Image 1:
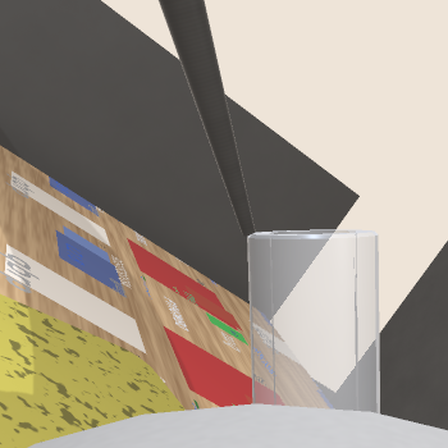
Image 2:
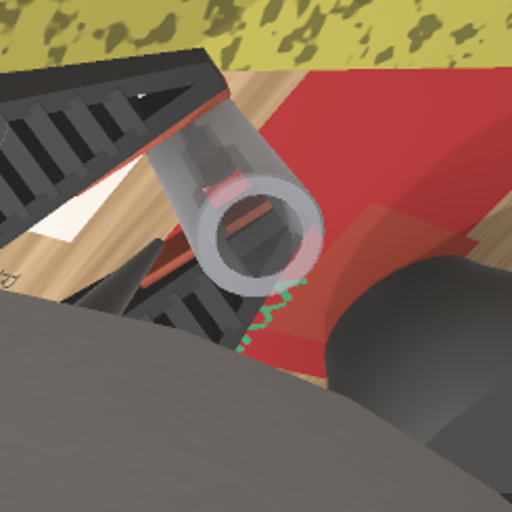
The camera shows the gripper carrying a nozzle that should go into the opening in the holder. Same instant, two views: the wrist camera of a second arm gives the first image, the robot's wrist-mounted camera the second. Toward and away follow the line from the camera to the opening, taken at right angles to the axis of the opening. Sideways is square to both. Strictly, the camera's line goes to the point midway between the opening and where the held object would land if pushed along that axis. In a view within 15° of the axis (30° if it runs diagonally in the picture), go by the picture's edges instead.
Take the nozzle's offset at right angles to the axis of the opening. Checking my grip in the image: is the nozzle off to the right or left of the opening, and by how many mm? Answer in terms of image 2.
Left, 11 mm
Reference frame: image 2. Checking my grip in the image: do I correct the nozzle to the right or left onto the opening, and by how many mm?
Right, 11 mm
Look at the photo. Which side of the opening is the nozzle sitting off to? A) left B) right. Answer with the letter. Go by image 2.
A
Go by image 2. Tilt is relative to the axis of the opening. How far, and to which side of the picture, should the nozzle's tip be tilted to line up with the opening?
18° to the left
